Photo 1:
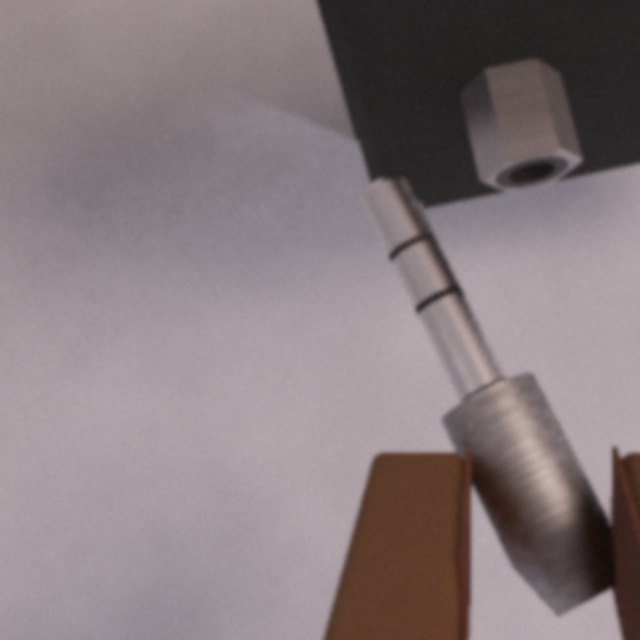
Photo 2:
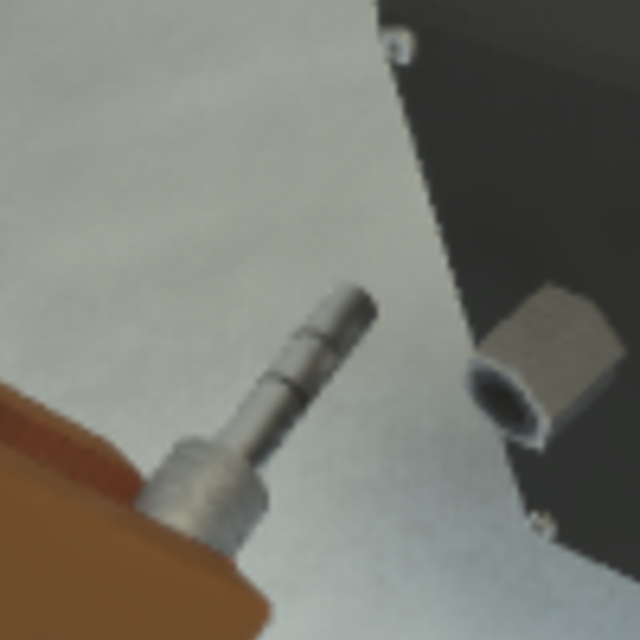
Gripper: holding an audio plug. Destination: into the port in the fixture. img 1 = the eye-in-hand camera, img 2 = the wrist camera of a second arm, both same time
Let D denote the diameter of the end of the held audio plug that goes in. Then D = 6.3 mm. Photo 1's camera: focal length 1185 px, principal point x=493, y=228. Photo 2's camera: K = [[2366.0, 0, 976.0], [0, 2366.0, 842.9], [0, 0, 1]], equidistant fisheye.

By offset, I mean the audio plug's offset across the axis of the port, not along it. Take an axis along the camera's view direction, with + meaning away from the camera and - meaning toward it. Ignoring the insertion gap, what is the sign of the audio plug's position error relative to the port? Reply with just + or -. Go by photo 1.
-
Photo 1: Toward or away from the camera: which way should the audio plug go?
Away from the camera
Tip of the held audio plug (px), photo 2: x=358, y=298
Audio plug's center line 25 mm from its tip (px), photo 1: x=468, y=360
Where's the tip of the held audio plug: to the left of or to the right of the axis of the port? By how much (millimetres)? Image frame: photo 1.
19.5 mm left
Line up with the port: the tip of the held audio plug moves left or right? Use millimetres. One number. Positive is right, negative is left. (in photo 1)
19.5
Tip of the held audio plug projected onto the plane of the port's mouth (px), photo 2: x=362, y=295
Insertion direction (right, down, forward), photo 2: [0.56, -0.69, 0.46]
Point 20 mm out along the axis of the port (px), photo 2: x=382, y=515
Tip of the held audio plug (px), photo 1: x=381, y=185
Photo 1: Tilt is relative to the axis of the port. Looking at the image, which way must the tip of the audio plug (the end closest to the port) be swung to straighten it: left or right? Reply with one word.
right
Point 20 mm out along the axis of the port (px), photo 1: x=567, y=314
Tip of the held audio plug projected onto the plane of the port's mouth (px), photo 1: x=380, y=180
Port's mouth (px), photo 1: x=532, y=172
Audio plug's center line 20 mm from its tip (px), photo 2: x=268, y=415
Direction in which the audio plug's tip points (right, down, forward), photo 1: [-0.45, -0.85, 0.29]
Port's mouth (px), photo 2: x=503, y=403
